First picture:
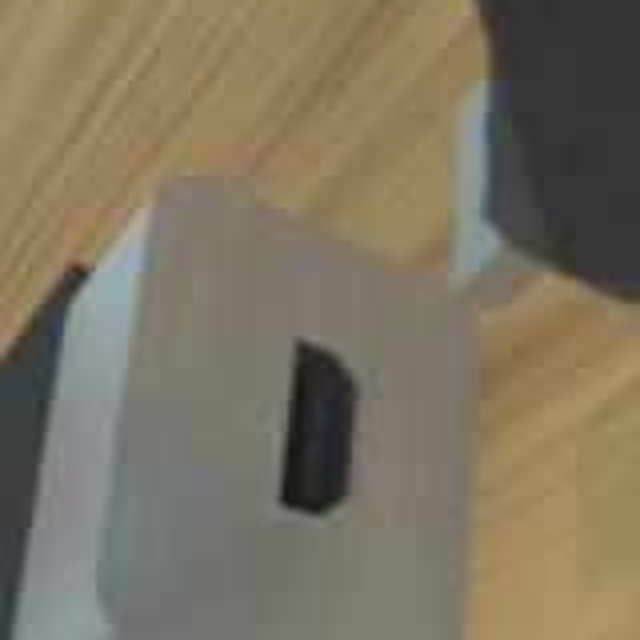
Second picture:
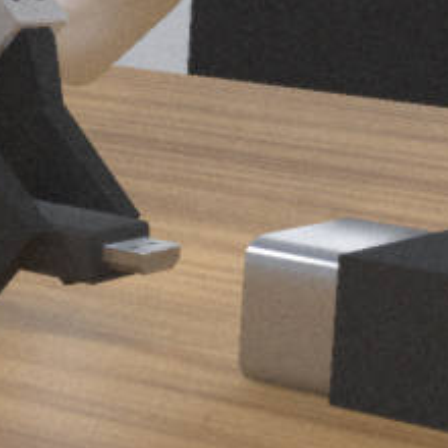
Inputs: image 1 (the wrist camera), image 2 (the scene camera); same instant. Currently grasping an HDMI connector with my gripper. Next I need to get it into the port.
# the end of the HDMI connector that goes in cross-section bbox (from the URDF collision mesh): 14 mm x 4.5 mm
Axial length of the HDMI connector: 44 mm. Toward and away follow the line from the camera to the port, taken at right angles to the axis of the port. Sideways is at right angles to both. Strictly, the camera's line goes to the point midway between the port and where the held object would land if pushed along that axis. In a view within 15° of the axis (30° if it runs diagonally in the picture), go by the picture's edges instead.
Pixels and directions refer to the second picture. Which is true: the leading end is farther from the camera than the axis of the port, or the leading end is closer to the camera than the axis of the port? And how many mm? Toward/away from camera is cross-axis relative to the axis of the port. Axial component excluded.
closer, 3.0 mm
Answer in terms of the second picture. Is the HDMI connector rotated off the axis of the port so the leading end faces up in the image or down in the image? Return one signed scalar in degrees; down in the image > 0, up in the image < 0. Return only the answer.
0.2
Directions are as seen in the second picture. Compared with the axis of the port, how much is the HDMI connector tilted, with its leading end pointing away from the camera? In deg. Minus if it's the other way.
3.8
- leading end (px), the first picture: (488, 218)
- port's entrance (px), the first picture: (320, 431)
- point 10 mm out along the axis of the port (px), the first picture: (380, 383)
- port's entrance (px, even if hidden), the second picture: (297, 298)
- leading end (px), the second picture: (161, 260)
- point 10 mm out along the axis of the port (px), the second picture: (252, 289)
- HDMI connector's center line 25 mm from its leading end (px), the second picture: (53, 239)
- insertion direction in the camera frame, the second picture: [0.81, 0.13, -0.57]
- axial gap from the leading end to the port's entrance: 29.5 mm
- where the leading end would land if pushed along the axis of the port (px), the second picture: (291, 285)
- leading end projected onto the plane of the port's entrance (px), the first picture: (288, 391)
